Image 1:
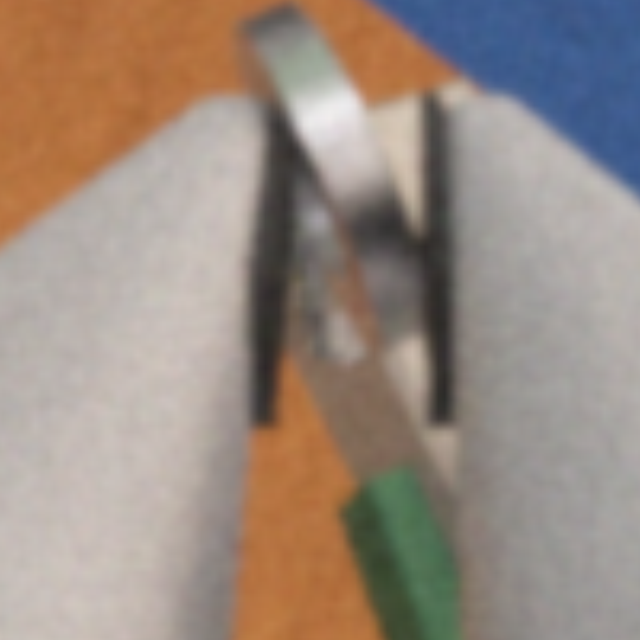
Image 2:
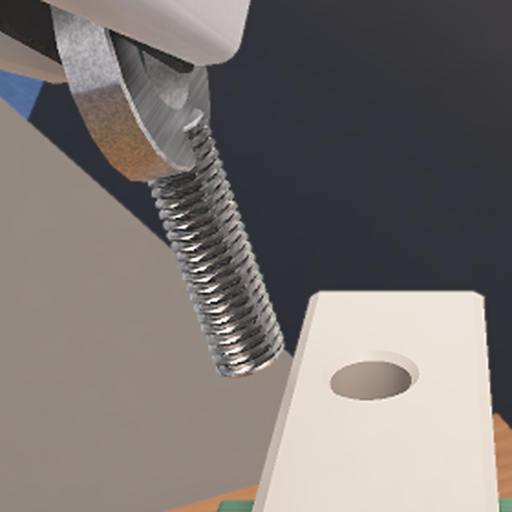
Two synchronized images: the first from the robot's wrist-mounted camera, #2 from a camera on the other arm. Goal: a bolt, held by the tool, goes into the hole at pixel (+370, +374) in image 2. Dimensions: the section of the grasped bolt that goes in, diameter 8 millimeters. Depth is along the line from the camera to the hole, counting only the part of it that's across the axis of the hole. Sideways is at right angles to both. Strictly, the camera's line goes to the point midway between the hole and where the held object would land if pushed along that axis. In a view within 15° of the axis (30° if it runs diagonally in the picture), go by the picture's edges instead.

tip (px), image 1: (341, 323)
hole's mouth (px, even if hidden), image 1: (454, 289)
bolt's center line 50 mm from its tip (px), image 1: (328, 119)
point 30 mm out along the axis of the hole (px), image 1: (535, 122)
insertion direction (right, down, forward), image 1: [-0.21, 0.51, 0.83]
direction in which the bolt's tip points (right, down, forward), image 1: [0.00, 0.35, 0.94]
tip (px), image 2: (251, 357)
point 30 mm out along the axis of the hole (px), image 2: (369, 117)
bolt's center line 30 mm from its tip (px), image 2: (163, 113)
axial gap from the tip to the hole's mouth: 2.4 mm
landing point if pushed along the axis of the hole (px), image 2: (252, 376)
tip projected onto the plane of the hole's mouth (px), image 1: (336, 335)

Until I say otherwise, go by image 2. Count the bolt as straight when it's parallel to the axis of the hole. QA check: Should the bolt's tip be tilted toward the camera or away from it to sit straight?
The tip should be tilted 3° toward the camera.

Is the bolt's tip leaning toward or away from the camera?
It's leaning away from the camera.

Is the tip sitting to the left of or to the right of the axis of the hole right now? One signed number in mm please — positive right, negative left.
-13.2

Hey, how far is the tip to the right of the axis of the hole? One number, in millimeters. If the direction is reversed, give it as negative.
-13.2

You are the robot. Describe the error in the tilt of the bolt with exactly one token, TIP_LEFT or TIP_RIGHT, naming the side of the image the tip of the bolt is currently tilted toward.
TIP_RIGHT

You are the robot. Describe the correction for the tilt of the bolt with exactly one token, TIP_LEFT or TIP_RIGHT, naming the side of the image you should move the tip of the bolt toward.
TIP_LEFT
